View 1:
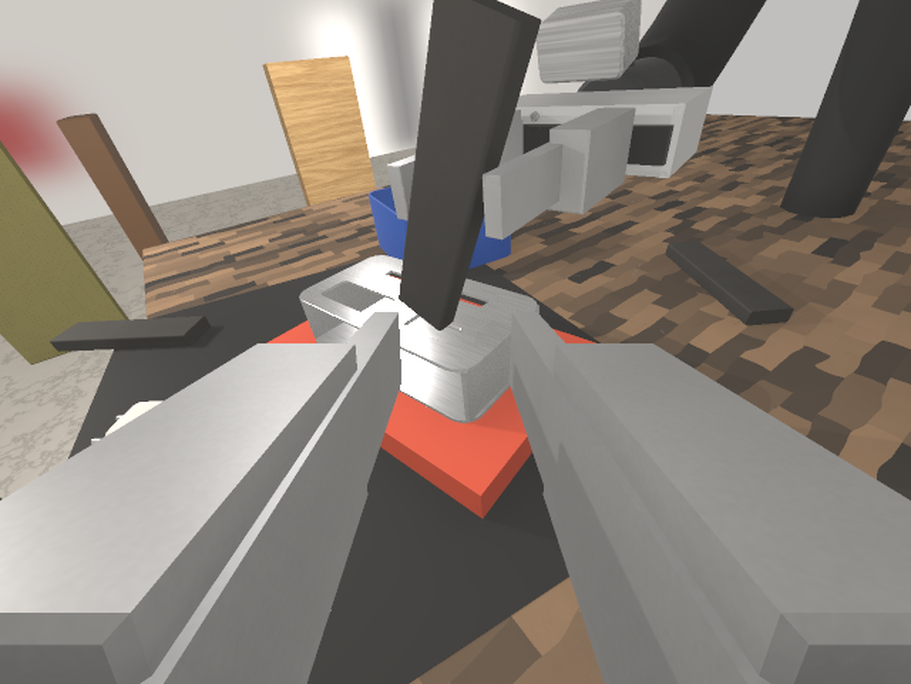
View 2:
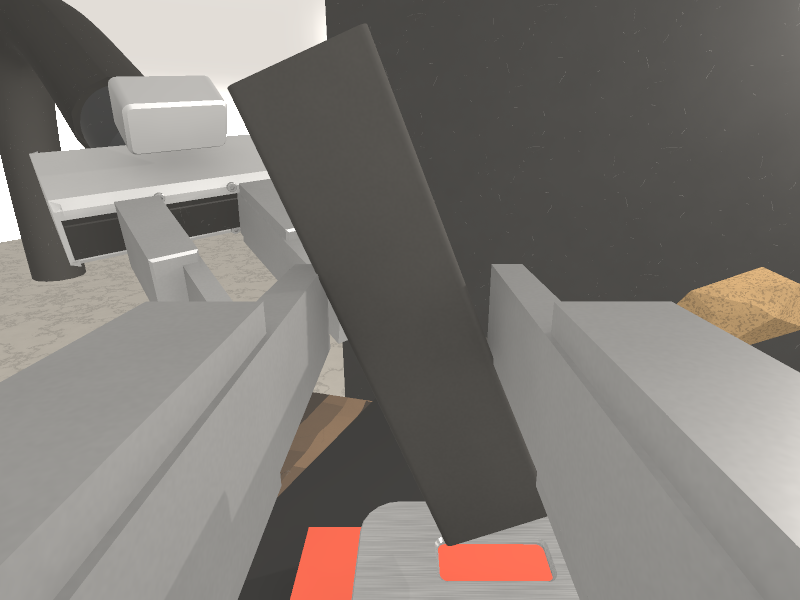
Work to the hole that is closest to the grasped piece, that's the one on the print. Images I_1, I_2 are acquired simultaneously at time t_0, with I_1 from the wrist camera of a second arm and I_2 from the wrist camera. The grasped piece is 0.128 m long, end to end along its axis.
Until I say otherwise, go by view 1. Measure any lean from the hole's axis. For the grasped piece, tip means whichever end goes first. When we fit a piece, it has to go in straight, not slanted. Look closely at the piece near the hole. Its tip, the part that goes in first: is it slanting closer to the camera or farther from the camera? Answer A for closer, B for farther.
B
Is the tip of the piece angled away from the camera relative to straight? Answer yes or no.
yes
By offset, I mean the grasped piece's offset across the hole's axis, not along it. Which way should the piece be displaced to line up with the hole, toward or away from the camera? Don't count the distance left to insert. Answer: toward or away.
away
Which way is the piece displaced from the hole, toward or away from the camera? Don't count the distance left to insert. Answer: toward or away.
toward
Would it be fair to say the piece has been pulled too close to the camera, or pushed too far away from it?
pulled
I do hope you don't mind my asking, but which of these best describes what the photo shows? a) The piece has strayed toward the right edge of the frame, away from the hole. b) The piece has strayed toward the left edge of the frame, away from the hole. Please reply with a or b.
b
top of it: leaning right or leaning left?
right
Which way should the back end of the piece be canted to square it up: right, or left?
It should be canted left.
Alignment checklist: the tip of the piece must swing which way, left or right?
right
